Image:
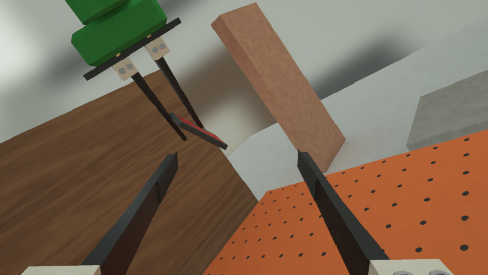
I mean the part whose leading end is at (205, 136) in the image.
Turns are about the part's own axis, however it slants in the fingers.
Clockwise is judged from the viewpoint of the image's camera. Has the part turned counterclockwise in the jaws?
yes

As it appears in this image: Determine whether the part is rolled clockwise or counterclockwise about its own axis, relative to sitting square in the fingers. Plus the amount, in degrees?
counterclockwise, 27 degrees

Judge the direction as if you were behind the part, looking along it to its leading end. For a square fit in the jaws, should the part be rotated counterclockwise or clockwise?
counterclockwise

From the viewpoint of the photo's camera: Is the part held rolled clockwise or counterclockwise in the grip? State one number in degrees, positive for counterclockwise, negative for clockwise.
27
